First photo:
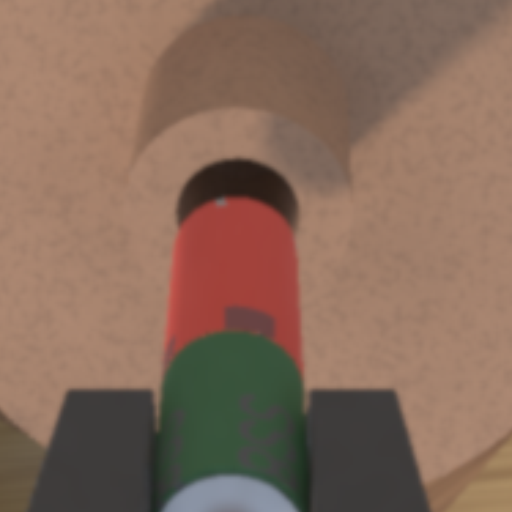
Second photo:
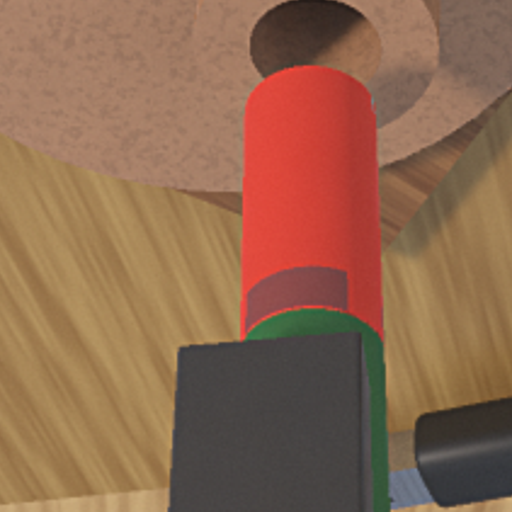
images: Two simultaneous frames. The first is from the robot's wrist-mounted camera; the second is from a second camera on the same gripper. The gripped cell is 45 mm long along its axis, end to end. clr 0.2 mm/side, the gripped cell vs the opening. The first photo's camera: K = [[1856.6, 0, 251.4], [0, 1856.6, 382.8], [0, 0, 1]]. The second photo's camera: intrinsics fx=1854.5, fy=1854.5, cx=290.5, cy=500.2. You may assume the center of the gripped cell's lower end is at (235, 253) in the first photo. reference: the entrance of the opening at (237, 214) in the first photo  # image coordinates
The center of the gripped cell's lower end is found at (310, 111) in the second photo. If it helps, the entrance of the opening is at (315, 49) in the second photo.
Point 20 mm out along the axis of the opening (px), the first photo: (230, 329)
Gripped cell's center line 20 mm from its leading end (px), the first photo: (233, 363)
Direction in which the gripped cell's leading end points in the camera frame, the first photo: [0.00, -0.47, 0.88]
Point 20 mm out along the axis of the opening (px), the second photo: (300, 228)
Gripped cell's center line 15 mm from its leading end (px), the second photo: (311, 253)
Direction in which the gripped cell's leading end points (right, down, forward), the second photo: [0.00, -0.83, 0.56]
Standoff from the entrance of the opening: 7.3 mm
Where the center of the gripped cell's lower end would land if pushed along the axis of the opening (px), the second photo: (315, 49)
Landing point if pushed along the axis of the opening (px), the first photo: (237, 214)
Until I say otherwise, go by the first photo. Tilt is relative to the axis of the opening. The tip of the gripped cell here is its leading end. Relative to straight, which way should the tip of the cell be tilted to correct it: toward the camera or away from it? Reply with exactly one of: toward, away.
toward
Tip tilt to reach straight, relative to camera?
4° toward the camera.
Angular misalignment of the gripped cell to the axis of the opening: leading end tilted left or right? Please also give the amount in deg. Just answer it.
1° left
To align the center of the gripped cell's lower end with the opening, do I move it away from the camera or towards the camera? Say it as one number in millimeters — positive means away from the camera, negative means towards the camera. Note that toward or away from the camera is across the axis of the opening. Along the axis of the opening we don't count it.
0.0
